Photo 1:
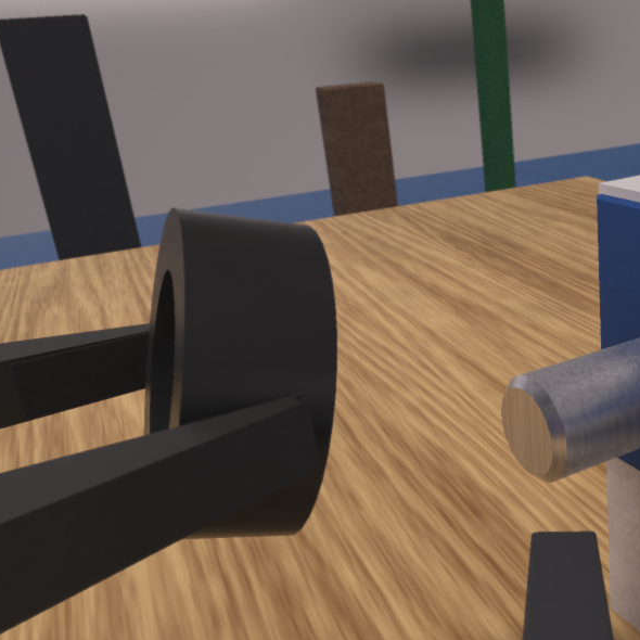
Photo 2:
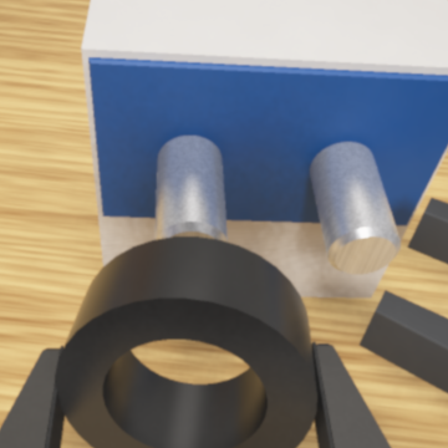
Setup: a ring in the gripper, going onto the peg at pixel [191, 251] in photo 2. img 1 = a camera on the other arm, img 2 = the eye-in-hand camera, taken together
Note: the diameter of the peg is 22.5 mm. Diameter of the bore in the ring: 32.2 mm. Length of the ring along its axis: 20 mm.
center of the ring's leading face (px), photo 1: (293, 379)
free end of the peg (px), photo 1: (525, 432)
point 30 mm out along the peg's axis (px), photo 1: (388, 480)
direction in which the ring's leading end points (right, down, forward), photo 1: [0.88, 0.05, 0.47]
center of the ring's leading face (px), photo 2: (194, 332)
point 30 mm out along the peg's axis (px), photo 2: (192, 336)
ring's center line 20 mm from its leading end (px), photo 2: (184, 400)
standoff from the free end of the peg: 44 mm
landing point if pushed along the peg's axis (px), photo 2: (191, 195)
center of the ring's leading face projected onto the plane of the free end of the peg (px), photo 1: (514, 319)
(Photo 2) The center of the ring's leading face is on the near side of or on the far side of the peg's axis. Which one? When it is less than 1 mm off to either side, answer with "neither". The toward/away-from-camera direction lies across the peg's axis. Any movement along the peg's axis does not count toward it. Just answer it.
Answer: near side
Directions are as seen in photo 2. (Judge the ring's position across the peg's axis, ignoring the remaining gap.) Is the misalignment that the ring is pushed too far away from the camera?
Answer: No
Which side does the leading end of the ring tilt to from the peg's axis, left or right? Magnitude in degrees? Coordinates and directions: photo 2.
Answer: right, 6 degrees
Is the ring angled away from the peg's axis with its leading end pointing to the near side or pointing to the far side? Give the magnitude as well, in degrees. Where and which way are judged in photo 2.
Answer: far side, 17 degrees
